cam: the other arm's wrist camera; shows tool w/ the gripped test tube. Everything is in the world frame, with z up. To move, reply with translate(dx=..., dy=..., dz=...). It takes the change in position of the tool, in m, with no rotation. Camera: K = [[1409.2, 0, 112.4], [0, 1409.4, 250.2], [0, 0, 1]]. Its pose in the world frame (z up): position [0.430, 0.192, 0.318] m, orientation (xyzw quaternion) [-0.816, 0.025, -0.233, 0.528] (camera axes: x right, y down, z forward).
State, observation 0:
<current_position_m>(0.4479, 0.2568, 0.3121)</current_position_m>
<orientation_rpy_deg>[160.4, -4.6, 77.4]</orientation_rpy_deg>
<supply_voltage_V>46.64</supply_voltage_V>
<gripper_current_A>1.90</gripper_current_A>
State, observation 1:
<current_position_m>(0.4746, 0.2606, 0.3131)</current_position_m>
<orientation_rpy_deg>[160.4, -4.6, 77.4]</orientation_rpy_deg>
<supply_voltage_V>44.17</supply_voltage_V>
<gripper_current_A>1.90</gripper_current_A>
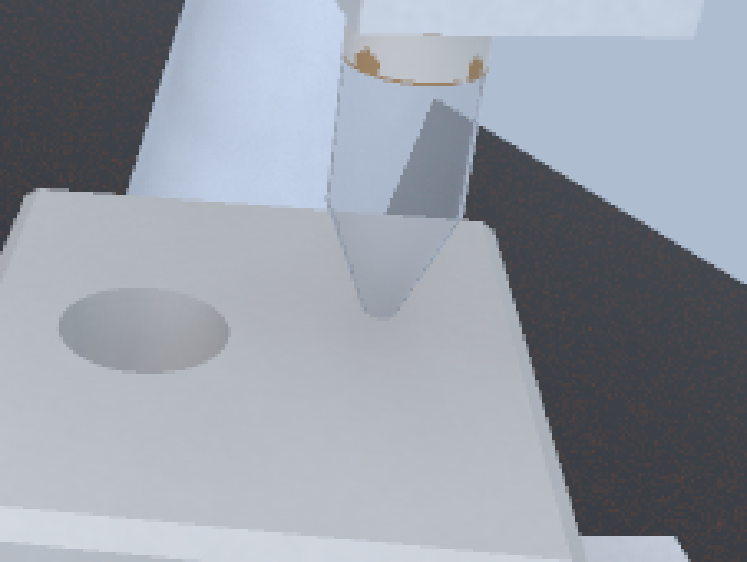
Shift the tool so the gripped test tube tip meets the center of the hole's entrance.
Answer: translate(dx=-0.0139, dy=0.0023, dz=-0.0056)
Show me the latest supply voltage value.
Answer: 44.17 V
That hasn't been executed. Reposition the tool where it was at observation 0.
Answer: translate(dx=-0.0267, dy=-0.0038, dz=-0.0010)
